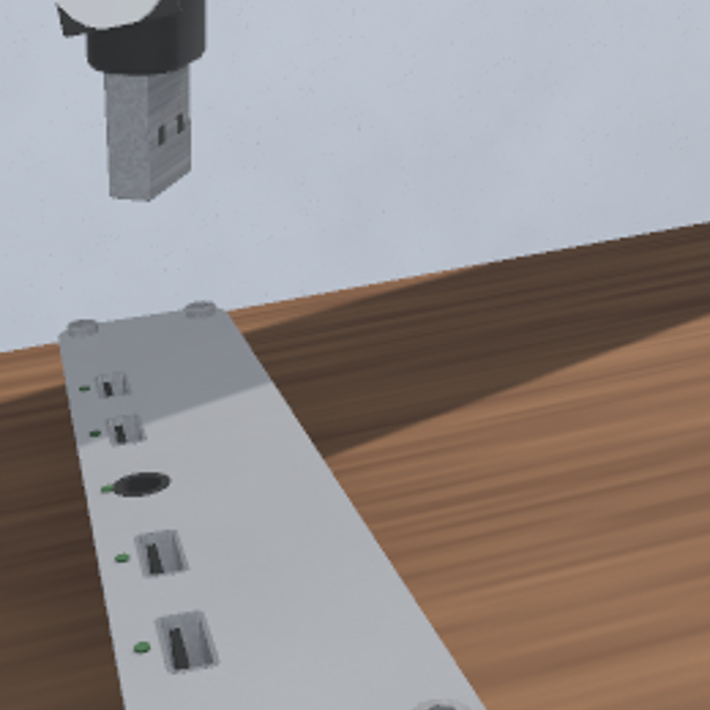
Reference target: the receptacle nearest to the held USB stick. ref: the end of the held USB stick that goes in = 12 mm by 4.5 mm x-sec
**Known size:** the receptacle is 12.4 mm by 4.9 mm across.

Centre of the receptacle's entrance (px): (186, 641)
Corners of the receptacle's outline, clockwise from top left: (159, 619), (198, 612), (214, 663), (172, 671)
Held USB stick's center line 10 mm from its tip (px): (148, 82)
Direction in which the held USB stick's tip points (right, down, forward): [0.00, 0.85, 0.52]
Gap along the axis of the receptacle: 52.5 mm
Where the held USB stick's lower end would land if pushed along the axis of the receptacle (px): (210, 626)
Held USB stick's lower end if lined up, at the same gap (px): (122, 193)
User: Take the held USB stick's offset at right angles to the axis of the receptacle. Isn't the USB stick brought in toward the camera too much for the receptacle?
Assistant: No
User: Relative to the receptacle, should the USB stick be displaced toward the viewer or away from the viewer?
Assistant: Toward the viewer
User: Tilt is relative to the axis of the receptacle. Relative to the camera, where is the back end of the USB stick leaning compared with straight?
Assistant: Toward the camera
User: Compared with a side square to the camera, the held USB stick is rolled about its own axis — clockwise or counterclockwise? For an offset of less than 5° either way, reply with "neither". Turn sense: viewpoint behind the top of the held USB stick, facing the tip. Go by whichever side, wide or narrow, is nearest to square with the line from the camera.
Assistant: Clockwise
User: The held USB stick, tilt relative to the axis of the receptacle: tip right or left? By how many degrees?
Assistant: Left, 6°
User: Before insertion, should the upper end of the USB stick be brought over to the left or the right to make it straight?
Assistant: left
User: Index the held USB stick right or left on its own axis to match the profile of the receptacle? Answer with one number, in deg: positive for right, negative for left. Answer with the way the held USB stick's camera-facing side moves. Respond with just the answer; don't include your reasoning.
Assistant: 28
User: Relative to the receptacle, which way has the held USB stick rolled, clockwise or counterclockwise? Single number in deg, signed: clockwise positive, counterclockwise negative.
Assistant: 28
